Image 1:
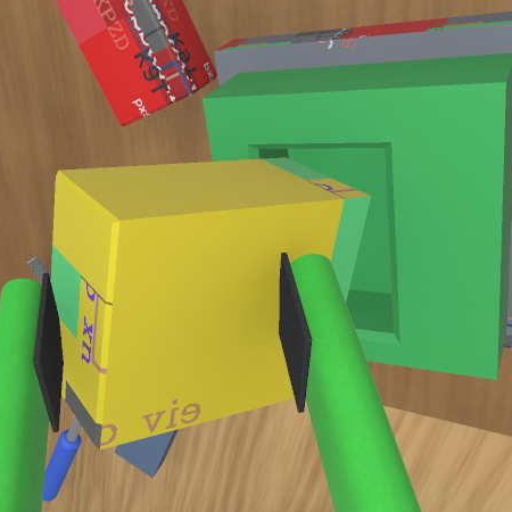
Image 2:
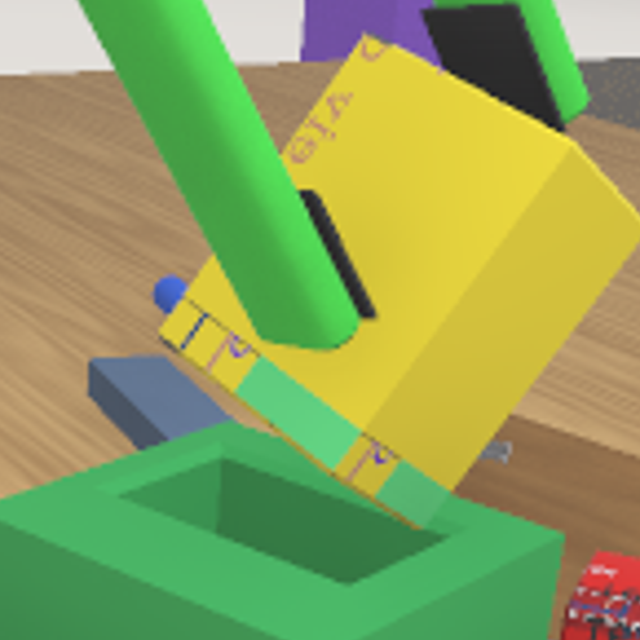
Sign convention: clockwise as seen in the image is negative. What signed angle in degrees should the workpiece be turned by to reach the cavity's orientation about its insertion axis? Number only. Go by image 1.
10
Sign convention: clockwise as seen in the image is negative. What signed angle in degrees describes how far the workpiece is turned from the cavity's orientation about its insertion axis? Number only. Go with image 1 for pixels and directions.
-10
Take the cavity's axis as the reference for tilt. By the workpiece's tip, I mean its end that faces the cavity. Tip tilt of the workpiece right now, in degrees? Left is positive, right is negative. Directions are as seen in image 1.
-35°
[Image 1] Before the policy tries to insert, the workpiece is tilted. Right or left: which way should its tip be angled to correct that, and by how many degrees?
Left, 35 degrees
